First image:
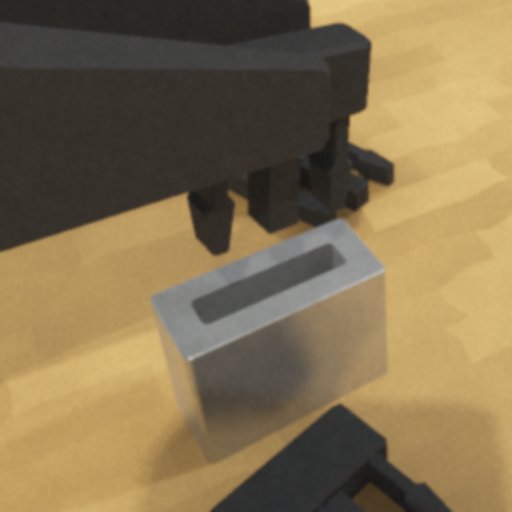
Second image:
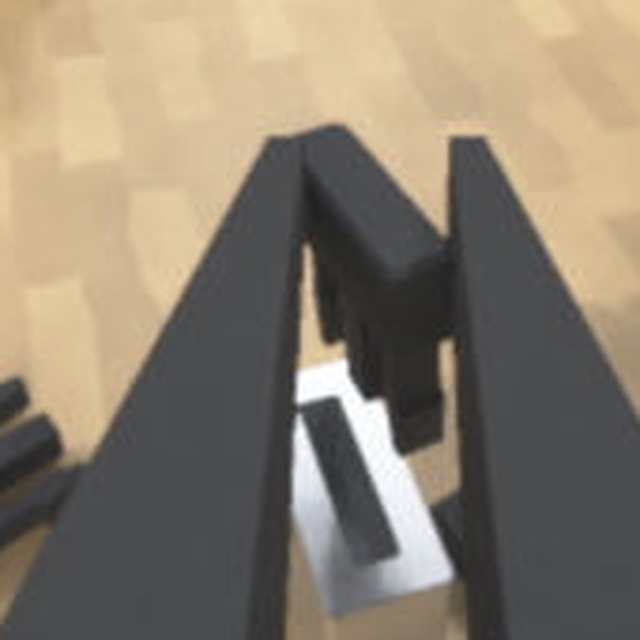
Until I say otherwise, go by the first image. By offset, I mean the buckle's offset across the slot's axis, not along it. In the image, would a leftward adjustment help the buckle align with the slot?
Yes

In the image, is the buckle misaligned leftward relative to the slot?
No

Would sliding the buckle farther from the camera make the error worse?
No

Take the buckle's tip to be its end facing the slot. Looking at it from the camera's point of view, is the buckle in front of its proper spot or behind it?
front

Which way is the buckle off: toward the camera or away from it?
Toward the camera, 4.5 mm.

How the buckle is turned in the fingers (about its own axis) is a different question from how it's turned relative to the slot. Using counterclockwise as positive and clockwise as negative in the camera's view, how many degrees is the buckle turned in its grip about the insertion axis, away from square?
+25.9°

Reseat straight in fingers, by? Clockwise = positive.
+25.9°

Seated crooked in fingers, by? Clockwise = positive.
-25.9°

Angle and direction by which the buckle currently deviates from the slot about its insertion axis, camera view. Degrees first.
6.8° counterclockwise

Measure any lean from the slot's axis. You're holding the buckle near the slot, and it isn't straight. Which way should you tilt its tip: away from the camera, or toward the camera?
away

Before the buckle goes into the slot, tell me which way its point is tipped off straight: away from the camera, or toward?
Toward

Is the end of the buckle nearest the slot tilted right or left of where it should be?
left

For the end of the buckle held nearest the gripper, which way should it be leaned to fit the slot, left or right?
left

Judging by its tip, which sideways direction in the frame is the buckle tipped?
Left
